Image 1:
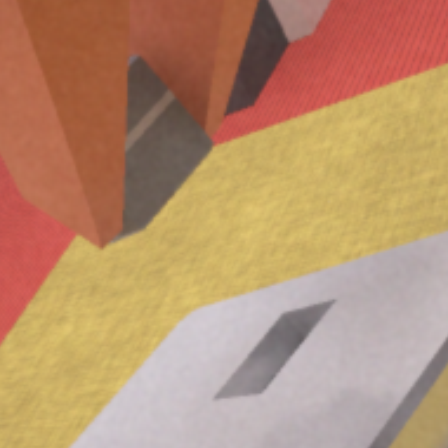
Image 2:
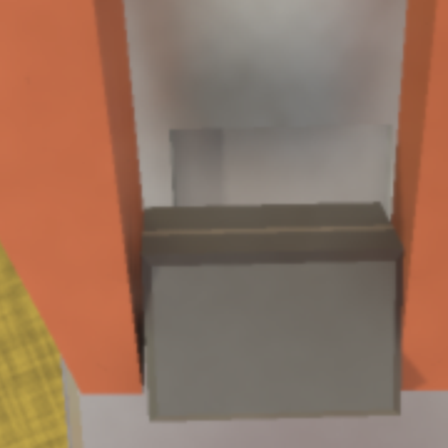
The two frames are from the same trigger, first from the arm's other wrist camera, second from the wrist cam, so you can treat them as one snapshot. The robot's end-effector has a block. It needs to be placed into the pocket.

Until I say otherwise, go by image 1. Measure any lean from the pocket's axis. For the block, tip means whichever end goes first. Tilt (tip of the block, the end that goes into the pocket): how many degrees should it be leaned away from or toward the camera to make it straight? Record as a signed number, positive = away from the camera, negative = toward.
-3°
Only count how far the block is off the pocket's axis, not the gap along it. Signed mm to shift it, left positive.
2.6 mm
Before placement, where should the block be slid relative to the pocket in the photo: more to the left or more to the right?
It should be slid more to the left.
